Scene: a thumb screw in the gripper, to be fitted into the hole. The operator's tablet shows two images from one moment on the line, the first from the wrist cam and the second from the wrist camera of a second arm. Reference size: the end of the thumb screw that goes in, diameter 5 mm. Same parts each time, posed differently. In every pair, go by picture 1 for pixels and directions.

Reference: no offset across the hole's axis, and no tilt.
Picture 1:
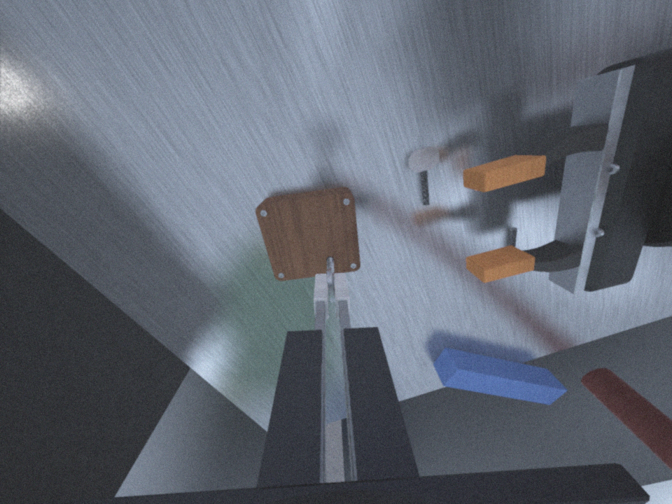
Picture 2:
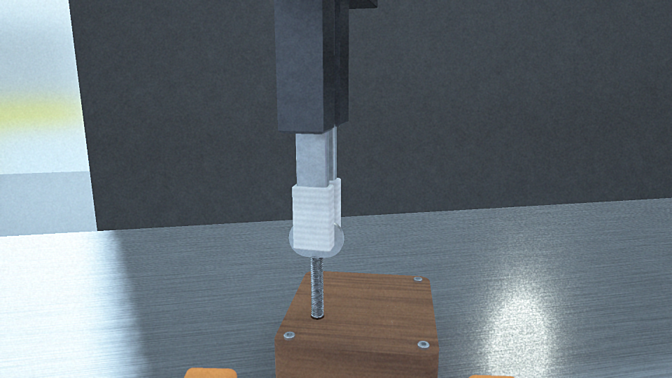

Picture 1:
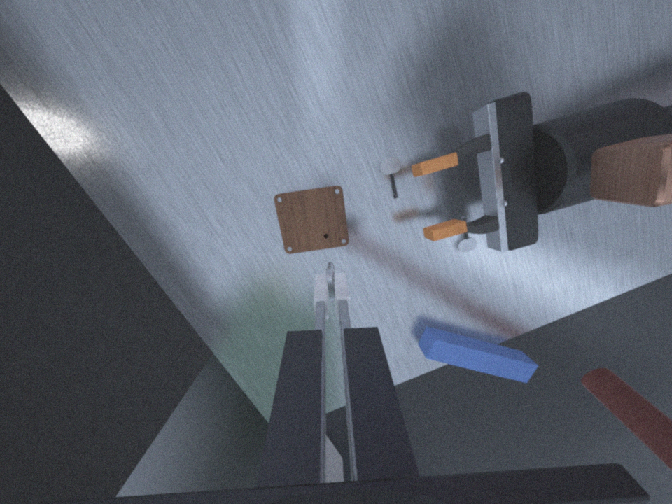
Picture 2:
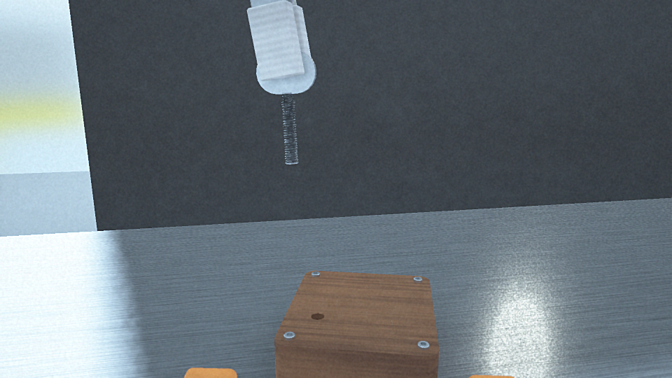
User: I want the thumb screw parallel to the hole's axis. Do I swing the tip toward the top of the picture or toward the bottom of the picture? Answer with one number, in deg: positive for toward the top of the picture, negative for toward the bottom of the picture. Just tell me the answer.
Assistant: -2
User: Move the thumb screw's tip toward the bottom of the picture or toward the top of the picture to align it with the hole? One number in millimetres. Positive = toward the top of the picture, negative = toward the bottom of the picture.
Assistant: 8
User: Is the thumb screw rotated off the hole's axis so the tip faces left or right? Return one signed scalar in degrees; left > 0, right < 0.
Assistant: -1
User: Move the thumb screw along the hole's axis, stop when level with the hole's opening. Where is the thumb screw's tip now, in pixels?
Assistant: (329, 243)
